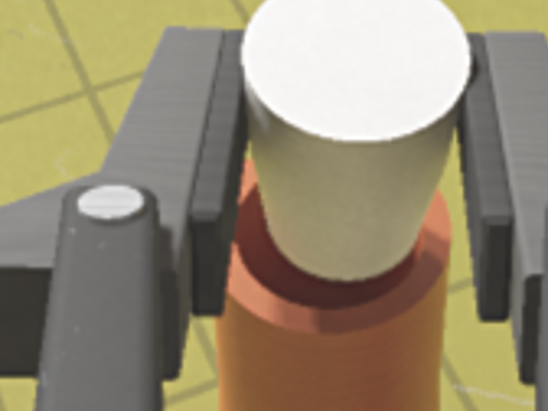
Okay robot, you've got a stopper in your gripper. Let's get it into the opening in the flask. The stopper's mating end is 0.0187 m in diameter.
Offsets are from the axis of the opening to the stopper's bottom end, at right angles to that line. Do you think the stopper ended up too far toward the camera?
Yes

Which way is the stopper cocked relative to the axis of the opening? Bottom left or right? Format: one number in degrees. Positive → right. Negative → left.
-2.4

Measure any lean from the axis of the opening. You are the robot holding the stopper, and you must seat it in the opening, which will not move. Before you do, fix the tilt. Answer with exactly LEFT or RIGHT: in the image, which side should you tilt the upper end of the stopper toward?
LEFT
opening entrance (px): [329, 228]
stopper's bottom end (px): [343, 215]
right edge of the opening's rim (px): [424, 228]
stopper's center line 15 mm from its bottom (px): [351, 116]
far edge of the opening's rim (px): [330, 154]
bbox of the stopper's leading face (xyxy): [267, 154, 419, 279]
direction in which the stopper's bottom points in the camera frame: [-0.05, 0.73, 0.68]
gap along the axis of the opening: 5.1 mm
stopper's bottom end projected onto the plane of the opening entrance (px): [343, 246]
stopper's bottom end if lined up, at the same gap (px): [329, 196]
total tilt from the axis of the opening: 2.5 deg
